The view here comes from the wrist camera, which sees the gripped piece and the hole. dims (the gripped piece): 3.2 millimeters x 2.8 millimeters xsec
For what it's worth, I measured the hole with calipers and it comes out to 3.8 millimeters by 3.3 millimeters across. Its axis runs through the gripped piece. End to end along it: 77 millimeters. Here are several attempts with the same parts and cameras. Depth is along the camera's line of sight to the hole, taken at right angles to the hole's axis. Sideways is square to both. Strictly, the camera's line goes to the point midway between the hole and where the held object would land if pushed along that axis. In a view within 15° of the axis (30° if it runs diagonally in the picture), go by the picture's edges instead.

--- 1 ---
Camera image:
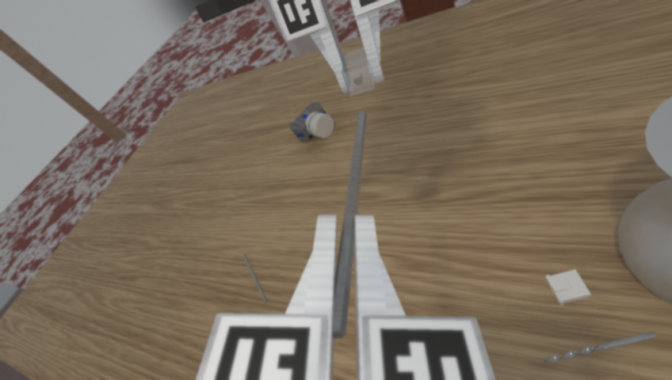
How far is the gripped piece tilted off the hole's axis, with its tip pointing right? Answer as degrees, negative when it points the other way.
5
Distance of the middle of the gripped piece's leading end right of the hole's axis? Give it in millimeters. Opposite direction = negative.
1
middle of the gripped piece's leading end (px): (362, 114)

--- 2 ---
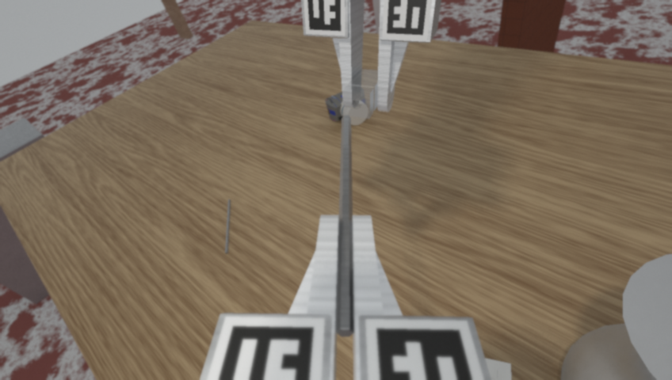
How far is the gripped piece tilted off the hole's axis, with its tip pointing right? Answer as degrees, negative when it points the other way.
-16
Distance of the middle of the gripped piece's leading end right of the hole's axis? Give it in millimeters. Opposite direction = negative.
0
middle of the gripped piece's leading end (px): (346, 118)

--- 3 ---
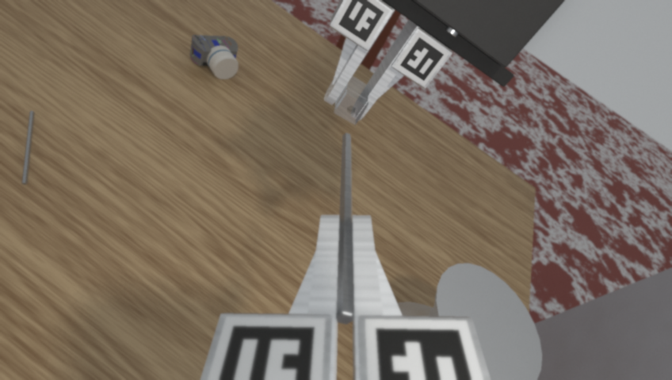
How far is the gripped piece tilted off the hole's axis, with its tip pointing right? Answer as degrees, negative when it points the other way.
-1
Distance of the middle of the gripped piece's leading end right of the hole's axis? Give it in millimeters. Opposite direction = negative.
-1
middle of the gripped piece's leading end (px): (346, 136)

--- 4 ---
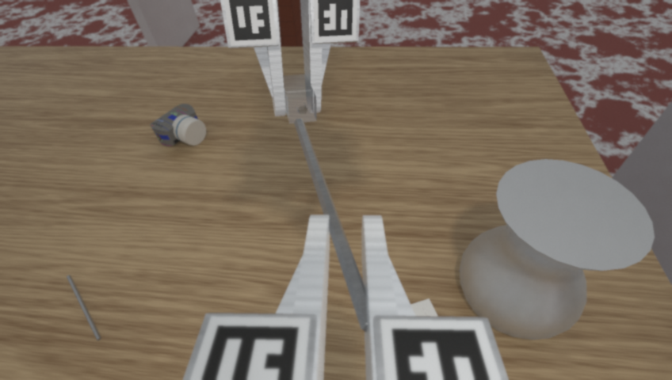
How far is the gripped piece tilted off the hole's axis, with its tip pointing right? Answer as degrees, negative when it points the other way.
0
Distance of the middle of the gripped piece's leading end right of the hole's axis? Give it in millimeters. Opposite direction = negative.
-3
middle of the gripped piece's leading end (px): (298, 122)

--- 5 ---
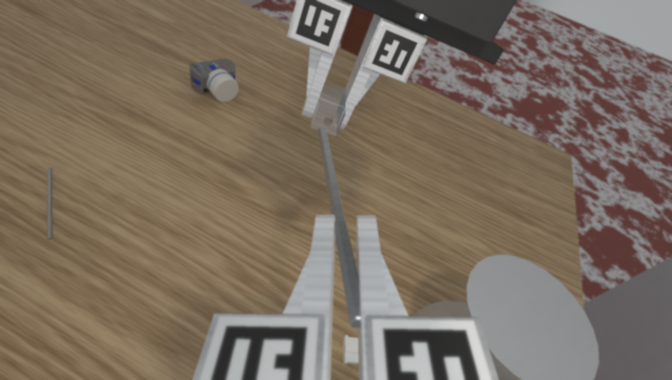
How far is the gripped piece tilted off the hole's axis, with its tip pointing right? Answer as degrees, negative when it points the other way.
-7
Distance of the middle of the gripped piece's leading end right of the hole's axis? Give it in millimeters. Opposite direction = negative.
-2
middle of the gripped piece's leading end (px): (321, 130)

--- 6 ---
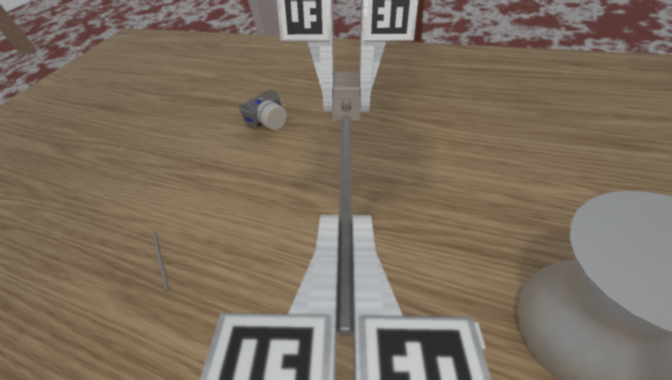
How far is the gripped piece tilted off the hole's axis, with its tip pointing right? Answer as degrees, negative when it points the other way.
0
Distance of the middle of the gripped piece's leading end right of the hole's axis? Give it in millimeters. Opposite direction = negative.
0
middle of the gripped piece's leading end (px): (346, 118)

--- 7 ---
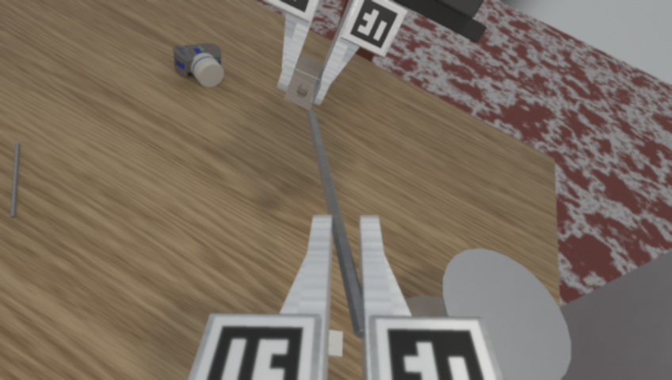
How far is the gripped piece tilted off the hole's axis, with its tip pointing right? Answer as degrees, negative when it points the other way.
-12
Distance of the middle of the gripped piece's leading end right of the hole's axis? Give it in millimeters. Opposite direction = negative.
4
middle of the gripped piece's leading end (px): (311, 113)

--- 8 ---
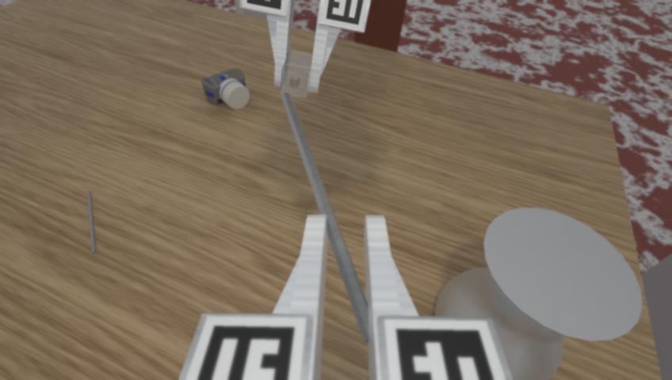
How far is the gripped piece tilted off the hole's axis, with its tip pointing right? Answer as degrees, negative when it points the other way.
-21
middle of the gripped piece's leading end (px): (286, 96)
